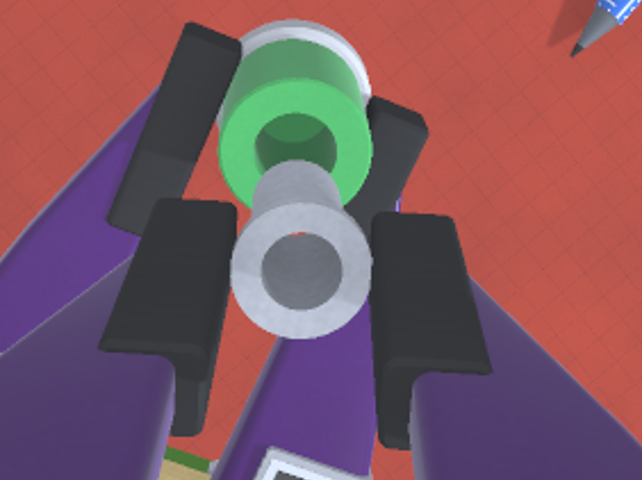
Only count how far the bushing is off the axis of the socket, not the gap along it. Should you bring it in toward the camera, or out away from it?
In toward the camera
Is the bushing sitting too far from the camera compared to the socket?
Yes
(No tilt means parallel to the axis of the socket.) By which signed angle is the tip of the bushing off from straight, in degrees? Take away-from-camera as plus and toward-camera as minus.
+7°
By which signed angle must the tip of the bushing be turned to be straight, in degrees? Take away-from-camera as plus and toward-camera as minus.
-7°
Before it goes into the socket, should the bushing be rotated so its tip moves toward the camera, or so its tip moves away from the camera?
It should be rotated so its tip moves toward the camera.
